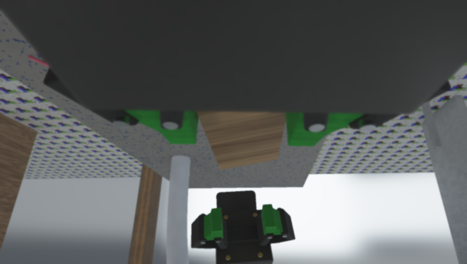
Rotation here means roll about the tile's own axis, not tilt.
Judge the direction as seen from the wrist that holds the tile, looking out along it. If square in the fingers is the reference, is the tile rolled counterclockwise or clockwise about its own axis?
counterclockwise

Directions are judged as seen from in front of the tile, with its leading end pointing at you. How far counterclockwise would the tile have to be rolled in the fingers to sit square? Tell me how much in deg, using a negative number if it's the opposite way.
10
